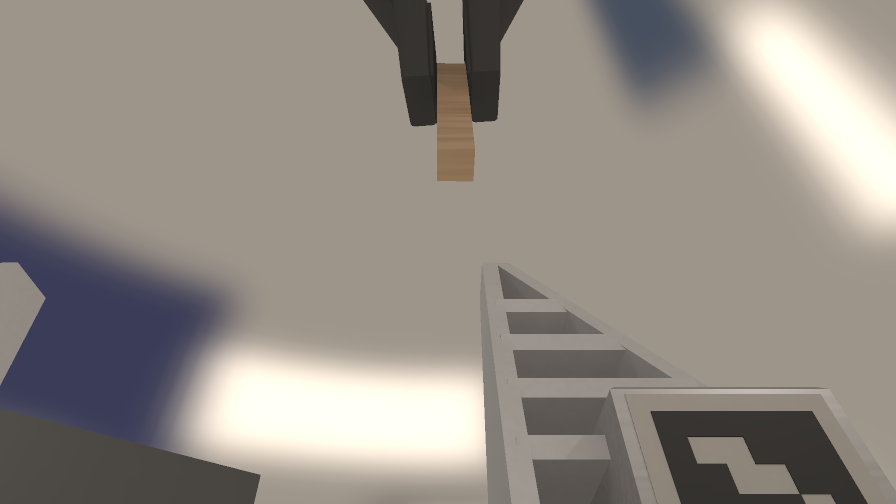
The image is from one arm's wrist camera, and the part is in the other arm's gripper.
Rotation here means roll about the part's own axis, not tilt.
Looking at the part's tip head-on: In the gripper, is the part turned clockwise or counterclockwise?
Clockwise
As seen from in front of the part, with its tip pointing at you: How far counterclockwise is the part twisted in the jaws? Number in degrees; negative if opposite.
-4
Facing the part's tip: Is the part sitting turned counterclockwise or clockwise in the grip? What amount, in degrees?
Clockwise, 4°
